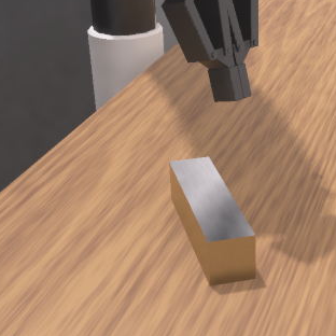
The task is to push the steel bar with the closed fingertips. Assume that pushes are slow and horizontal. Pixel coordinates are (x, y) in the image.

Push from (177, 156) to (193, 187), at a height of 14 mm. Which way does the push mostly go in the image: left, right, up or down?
down

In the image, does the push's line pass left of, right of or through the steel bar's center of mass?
Through it

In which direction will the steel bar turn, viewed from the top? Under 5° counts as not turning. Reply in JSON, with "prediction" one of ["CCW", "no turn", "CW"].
{"prediction": "no turn"}
